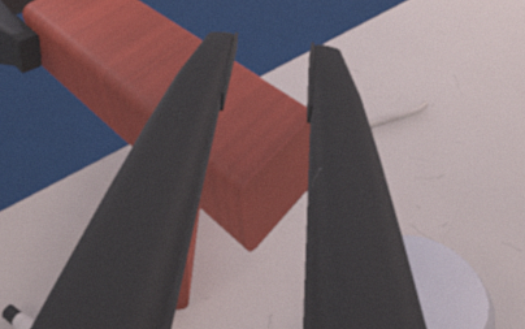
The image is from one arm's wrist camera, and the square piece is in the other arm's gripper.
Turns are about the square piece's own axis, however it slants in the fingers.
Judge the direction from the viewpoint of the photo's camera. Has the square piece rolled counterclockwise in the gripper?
yes
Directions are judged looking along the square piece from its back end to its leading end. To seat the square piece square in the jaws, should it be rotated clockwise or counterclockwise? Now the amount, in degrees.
12.7 degrees counterclockwise
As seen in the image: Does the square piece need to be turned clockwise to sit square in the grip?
yes
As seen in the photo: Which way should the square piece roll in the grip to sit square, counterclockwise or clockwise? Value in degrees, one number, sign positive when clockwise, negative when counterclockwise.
+12.7
